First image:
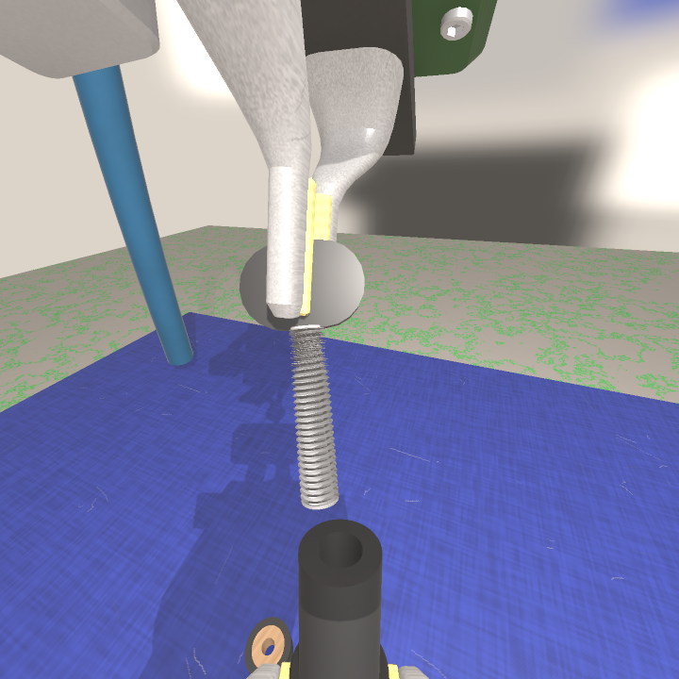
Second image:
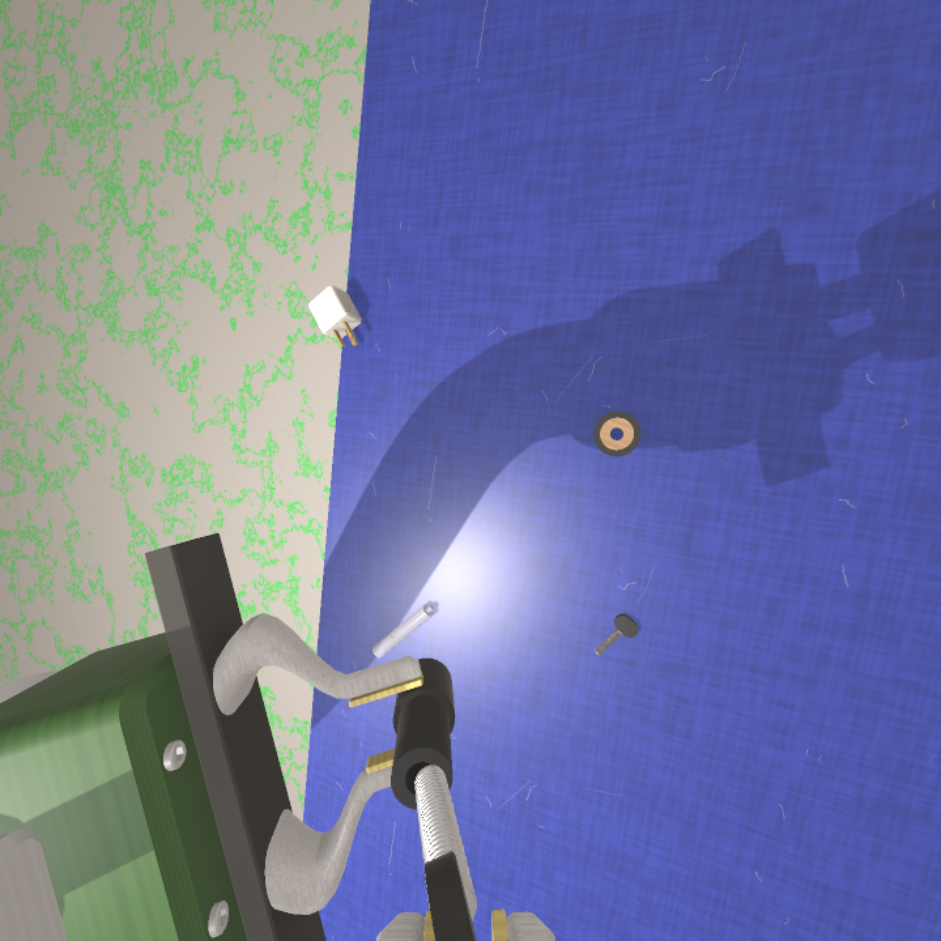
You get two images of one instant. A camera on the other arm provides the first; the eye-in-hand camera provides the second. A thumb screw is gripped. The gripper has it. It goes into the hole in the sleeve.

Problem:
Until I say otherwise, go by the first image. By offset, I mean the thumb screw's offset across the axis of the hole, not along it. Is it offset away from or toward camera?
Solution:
Away

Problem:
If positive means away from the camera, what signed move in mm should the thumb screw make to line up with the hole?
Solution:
-2.7 mm

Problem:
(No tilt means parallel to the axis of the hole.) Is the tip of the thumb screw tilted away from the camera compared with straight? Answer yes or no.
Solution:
no

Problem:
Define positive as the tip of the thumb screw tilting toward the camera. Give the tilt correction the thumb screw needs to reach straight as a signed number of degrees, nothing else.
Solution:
-8
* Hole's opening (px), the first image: x=340, y=548
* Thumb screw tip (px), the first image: x=320, y=500
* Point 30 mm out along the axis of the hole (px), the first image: x=342, y=347
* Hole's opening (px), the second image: x=421, y=778
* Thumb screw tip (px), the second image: x=430, y=781
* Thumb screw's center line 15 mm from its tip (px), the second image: x=441, y=840
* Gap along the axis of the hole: 5.8 mm
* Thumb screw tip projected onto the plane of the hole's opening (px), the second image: x=430, y=759
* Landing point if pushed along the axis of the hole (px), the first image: x=320, y=535

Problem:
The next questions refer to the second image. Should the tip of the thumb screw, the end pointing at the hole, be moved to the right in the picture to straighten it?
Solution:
Yes

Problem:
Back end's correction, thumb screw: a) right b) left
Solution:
b

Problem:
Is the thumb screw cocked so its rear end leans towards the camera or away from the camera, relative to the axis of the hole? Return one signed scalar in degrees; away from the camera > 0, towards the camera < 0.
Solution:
-7

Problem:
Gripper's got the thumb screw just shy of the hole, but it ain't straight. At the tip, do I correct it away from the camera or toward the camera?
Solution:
Toward
